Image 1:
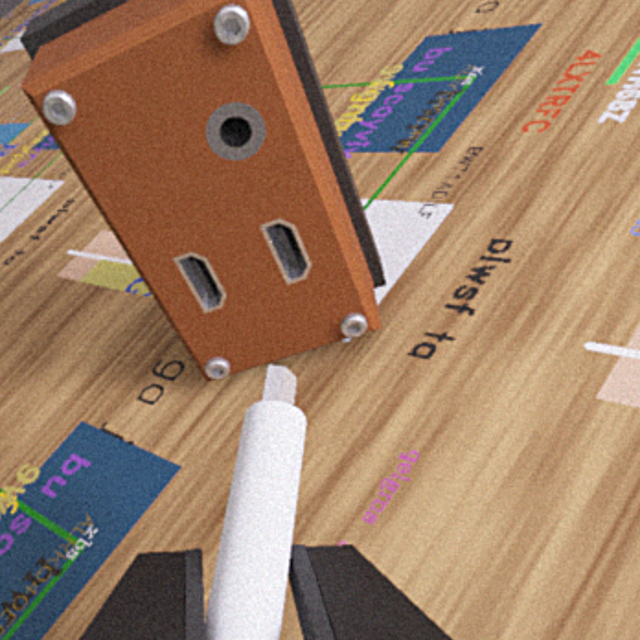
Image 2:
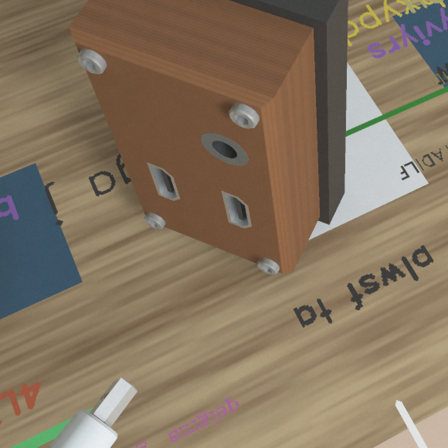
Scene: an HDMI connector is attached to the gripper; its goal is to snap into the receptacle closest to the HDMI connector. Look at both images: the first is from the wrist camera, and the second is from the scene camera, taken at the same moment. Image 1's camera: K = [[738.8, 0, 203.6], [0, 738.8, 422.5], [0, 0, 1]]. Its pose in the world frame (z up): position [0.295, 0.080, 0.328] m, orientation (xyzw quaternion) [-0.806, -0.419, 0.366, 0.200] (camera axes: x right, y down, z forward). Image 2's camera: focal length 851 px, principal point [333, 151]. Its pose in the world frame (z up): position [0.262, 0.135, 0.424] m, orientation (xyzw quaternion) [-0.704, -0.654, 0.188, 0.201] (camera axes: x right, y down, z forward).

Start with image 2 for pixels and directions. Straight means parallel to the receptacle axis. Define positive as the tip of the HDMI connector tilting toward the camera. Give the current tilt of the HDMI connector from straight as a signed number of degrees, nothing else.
3
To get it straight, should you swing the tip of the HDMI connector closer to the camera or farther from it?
farther
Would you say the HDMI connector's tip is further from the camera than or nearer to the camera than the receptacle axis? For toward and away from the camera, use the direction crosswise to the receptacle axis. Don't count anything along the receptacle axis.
nearer
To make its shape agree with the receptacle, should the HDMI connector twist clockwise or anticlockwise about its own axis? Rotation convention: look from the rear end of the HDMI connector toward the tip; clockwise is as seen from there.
anticlockwise
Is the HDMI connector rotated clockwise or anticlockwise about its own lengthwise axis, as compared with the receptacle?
clockwise
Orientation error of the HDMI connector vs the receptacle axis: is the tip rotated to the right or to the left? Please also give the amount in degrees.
9 degrees right
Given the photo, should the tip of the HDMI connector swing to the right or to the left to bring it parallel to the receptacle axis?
left
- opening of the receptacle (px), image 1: [288, 251]
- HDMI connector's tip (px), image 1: [280, 395]
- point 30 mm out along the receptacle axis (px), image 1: [295, 344]
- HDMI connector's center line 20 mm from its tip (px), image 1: [264, 496]
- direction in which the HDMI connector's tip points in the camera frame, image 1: [0.18, -0.77, 0.62]
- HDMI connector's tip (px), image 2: [126, 385]
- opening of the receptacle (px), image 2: [237, 211]
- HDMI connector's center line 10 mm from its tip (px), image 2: [95, 426]
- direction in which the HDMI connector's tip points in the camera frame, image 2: [0.53, -0.72, 0.44]
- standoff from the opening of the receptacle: 48.4 mm
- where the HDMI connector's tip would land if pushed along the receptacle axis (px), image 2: [230, 198]
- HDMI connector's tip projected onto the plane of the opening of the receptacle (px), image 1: [273, 230]
